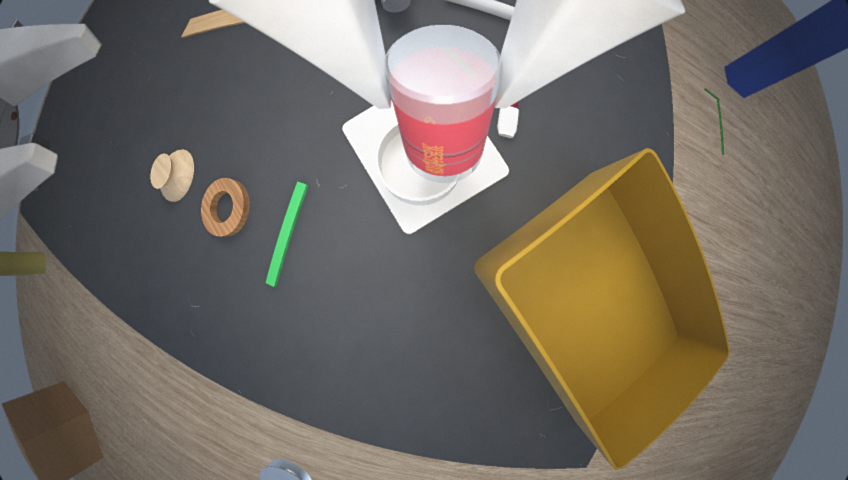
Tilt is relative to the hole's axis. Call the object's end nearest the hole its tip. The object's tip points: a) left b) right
b
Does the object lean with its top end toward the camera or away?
away
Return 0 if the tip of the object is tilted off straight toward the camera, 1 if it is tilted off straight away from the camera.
0
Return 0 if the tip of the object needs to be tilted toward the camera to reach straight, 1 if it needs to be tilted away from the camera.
1
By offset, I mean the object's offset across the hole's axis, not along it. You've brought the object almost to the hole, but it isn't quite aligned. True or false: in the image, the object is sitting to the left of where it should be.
False
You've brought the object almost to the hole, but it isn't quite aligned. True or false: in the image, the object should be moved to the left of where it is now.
True
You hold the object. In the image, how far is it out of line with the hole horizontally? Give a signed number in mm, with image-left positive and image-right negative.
-16.0 mm
